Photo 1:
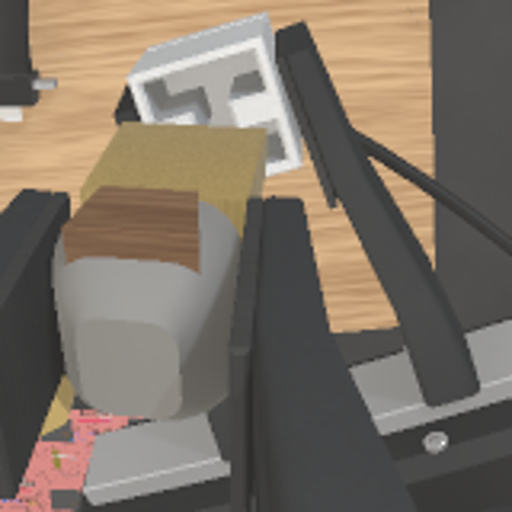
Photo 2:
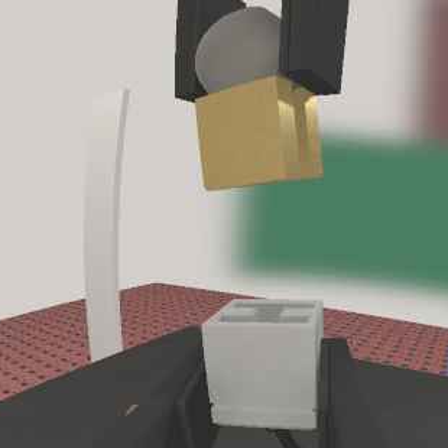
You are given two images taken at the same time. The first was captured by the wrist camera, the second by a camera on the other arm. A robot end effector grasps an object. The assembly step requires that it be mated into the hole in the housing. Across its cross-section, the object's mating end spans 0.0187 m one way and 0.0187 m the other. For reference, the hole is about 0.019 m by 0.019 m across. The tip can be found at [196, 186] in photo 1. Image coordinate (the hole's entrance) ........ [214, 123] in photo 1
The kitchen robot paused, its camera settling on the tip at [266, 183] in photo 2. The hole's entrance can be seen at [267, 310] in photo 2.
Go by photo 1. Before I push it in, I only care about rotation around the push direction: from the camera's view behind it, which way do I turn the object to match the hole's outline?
Counterclockwise
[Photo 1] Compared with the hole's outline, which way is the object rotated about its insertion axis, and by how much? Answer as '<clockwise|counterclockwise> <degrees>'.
clockwise 18
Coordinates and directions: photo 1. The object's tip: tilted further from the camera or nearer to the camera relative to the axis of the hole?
nearer
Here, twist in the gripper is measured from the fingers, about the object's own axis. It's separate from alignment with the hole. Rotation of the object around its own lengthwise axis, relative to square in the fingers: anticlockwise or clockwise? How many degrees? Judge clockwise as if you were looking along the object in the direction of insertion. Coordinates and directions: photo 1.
0°
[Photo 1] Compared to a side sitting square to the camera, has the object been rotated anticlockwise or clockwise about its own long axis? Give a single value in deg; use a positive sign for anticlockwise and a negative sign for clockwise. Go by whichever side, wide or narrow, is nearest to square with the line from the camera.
20
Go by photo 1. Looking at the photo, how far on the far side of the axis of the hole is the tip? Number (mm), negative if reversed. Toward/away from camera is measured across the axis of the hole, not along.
0
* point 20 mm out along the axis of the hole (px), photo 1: [202, 166]
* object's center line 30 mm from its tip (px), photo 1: [146, 320]
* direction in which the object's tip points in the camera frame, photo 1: [0.07, -0.48, 0.87]
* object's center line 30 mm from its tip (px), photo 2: [253, 51]
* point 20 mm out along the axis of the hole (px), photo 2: [266, 219]
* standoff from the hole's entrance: 28 mm
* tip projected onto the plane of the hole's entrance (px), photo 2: [268, 310]
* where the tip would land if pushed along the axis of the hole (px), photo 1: [215, 122]
